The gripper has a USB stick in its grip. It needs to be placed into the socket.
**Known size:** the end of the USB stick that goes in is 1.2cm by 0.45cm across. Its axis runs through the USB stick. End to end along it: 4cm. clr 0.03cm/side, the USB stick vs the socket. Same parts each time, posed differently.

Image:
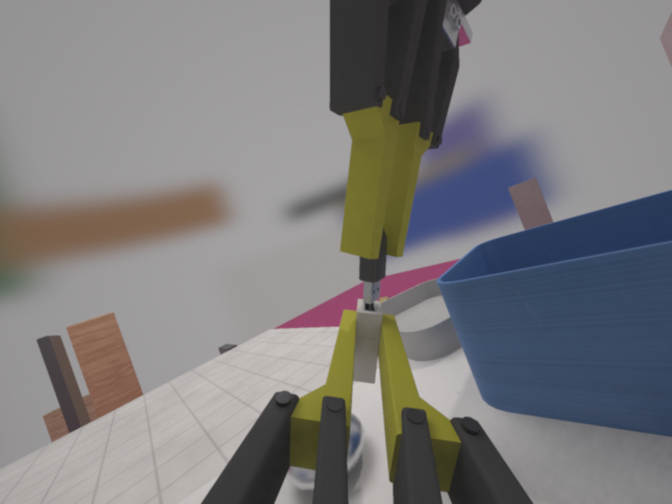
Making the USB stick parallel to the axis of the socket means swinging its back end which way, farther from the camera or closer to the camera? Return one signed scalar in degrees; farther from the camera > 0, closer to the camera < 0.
1
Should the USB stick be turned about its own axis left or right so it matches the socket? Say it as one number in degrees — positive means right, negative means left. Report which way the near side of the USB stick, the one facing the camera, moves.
26
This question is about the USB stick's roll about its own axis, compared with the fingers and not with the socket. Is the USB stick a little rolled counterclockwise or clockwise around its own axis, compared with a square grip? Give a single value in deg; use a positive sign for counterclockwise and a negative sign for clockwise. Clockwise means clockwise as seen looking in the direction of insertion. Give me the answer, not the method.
11
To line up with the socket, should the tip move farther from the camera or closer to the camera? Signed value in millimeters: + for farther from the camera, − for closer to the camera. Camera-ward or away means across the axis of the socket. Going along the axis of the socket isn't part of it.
-2
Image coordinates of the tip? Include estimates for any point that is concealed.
(371, 300)
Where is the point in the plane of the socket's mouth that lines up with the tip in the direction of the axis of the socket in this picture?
(371, 305)
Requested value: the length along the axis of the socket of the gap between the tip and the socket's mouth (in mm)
3 mm

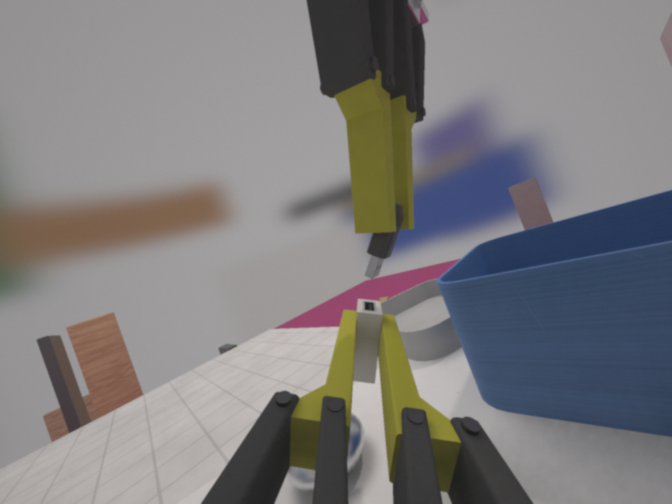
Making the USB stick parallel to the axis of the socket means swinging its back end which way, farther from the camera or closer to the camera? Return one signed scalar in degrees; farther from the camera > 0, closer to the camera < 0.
2
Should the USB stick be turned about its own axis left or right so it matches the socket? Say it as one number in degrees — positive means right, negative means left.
21
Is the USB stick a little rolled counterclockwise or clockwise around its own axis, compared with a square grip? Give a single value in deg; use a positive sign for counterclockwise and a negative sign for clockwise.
9
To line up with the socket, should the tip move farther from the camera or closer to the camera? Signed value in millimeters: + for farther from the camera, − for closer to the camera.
-4
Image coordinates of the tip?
(371, 275)
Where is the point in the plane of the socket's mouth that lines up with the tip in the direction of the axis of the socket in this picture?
(368, 303)
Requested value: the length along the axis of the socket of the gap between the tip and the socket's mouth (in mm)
16 mm

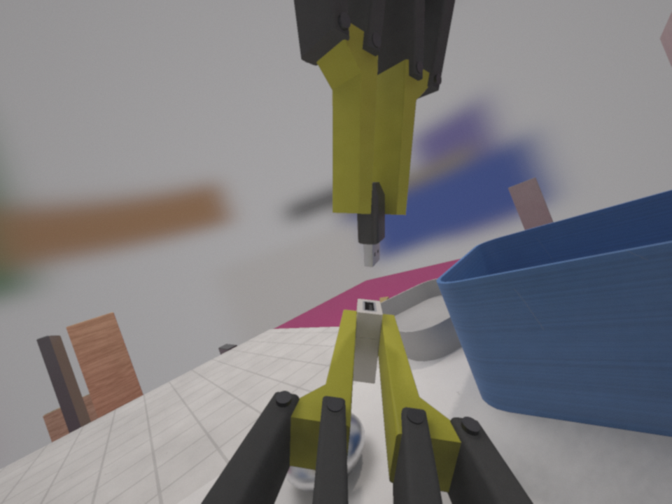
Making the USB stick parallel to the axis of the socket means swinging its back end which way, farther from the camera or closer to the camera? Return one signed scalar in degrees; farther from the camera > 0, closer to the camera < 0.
10
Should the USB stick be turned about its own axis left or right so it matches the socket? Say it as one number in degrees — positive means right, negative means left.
21
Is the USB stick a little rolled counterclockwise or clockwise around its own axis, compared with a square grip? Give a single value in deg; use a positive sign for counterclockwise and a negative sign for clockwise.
27
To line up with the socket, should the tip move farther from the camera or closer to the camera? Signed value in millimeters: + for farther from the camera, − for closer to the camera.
2
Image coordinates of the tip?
(372, 263)
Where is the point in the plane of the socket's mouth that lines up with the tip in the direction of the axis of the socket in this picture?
(367, 307)
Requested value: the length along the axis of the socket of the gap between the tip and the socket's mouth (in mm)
24 mm

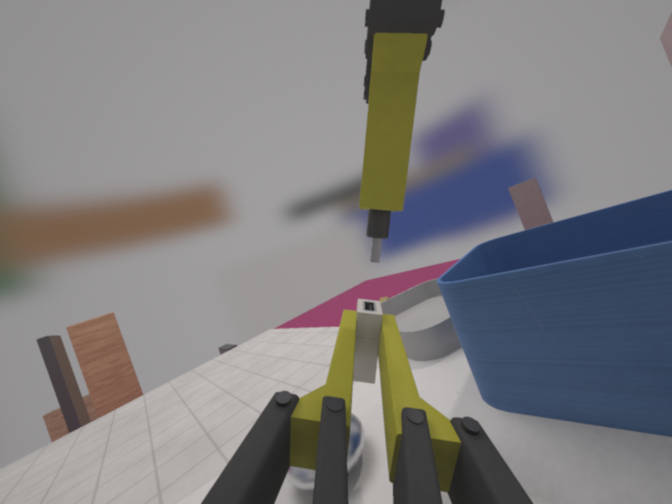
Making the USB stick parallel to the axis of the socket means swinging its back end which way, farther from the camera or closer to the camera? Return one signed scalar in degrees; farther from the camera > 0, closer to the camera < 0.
0
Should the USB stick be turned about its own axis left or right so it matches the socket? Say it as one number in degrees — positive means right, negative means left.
0
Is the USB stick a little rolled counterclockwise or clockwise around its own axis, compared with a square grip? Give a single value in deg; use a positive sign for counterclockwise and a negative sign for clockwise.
0
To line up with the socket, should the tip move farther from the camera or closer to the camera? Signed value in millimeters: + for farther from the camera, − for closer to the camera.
4
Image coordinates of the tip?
(374, 260)
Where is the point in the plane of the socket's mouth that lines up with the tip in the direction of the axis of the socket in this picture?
(369, 308)
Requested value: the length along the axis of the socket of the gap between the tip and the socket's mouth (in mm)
25 mm

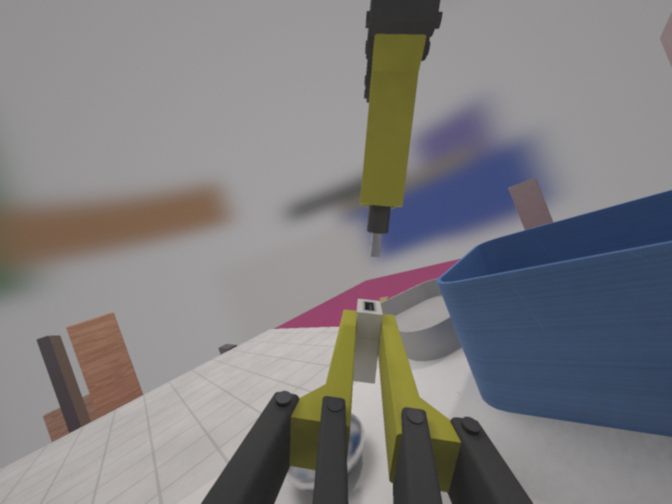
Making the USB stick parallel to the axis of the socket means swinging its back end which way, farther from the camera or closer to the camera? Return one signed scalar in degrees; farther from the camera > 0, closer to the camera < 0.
0
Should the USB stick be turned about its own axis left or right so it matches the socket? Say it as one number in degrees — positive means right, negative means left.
0
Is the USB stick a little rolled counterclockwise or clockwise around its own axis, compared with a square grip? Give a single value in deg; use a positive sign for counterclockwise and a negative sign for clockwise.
0
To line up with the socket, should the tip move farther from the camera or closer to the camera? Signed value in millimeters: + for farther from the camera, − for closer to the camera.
0
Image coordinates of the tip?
(374, 255)
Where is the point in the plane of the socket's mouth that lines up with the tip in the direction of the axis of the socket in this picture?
(369, 306)
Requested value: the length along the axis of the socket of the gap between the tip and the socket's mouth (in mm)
27 mm
